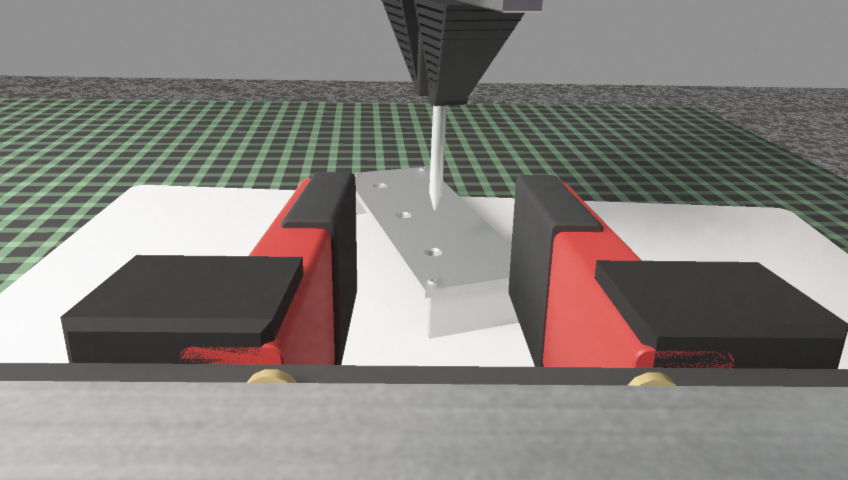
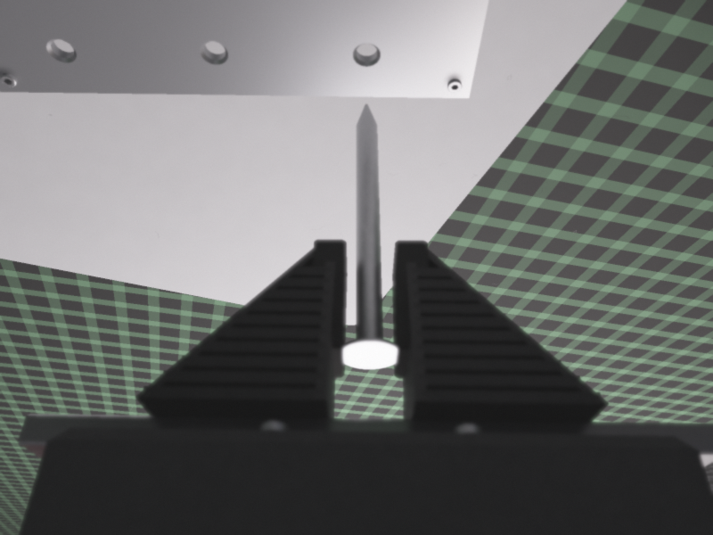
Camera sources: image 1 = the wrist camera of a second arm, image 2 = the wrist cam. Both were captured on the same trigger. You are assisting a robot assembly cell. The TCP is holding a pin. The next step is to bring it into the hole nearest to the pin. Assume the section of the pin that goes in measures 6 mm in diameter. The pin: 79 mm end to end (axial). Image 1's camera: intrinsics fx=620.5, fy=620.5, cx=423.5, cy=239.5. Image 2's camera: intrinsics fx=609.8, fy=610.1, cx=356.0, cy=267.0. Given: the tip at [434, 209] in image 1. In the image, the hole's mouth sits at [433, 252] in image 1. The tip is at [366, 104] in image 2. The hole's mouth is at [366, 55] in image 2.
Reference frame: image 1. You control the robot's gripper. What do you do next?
It's lined up and straight, so slide it straight in.
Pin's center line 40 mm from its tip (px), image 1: [438, 127]
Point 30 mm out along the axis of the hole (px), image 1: [435, 194]
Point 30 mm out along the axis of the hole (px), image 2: [366, 123]
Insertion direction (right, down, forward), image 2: [0.01, -0.83, 0.55]
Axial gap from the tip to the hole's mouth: 2.23 cm
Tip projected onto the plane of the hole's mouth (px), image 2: [366, 55]
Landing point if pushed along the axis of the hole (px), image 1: [433, 252]
